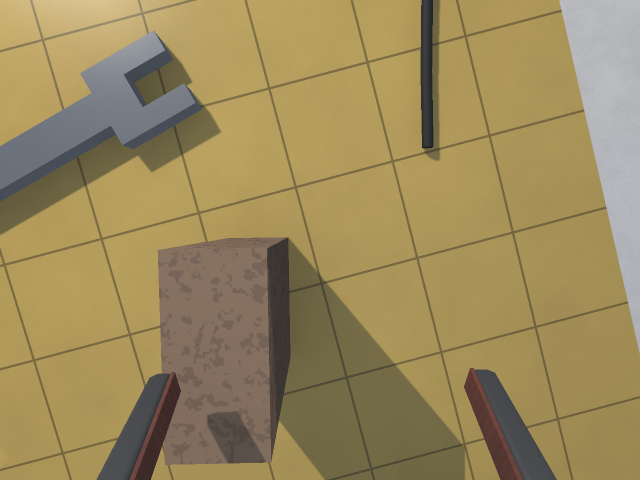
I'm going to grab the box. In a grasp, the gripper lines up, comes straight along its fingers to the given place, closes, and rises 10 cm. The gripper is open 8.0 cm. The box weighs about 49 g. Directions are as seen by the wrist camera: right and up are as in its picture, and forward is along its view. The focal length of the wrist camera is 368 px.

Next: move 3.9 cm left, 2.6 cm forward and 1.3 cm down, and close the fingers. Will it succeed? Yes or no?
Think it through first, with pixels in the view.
Open fingertips: (95, 390) and (326, 386)
Their height above the table: 7.4 cm
Way in: clear.
The fingers overlap it by 2.0 cm from their tips.
Width at the pads: 3.3 cm
Once gripped, the pads press on it head-on.
Weight: about 49 g
Center of mass: (243, 319)
The pads can hold that.
Answer: Yes
